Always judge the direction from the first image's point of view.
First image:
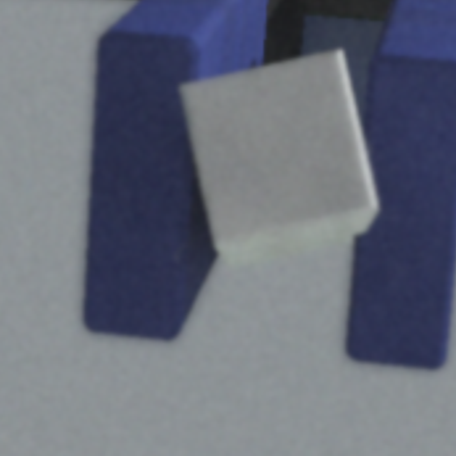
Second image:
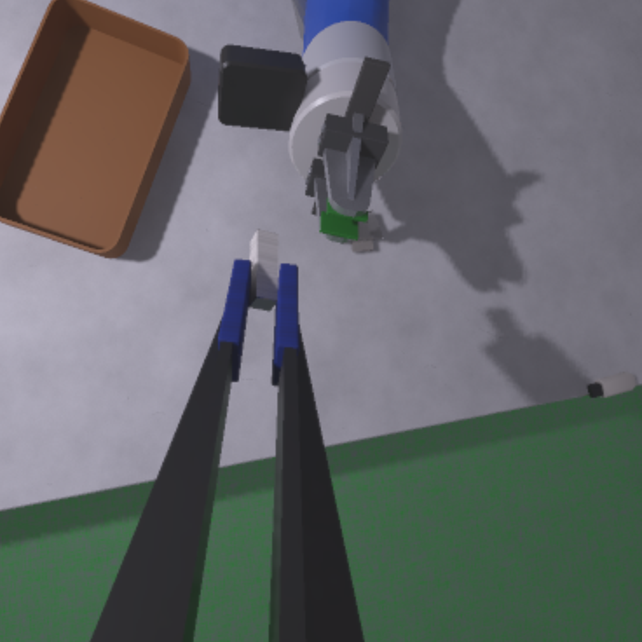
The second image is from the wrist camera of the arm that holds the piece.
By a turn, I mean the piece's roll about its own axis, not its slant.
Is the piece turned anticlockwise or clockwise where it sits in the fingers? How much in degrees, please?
anticlockwise, 19 deg
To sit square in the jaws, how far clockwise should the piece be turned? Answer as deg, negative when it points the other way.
19
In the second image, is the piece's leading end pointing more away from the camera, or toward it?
away
